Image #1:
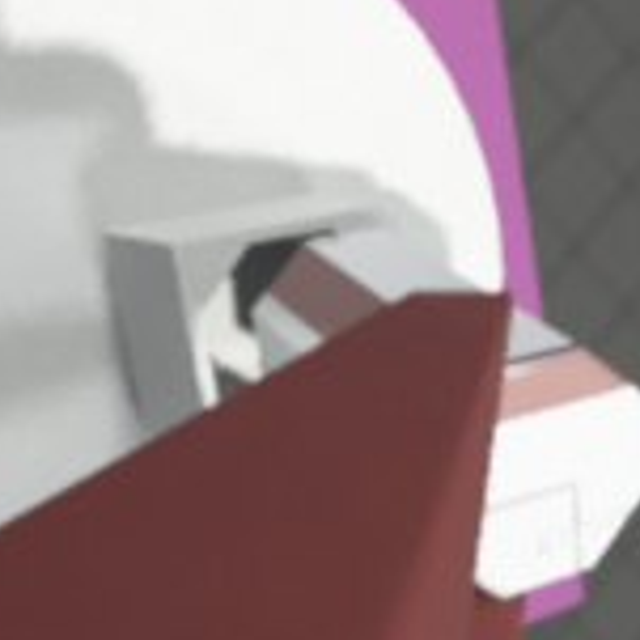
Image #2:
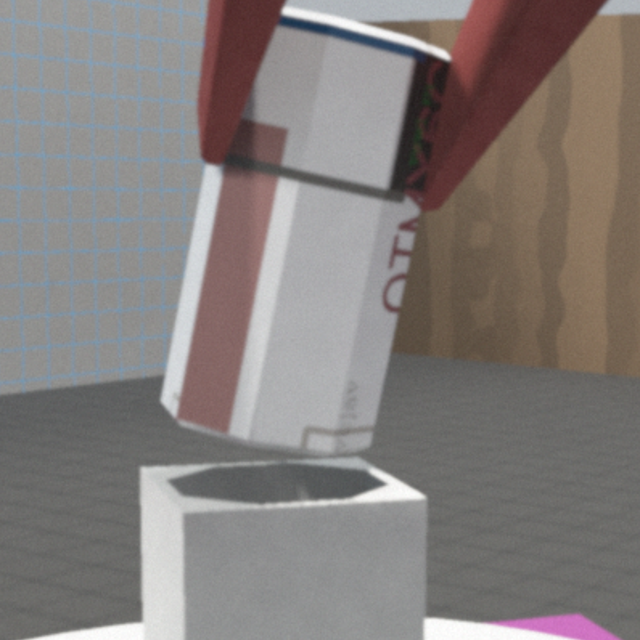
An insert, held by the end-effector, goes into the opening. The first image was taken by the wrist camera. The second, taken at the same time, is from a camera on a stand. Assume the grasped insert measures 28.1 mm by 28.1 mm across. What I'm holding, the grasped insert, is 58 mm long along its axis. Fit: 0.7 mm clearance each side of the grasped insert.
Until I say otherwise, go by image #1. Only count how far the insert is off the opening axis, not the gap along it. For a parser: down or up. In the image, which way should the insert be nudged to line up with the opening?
down

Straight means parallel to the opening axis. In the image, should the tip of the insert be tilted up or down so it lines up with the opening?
down

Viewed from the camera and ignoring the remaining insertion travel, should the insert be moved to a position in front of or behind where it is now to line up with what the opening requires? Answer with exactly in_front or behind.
in_front

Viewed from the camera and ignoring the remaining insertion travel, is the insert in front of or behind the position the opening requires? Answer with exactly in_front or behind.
behind
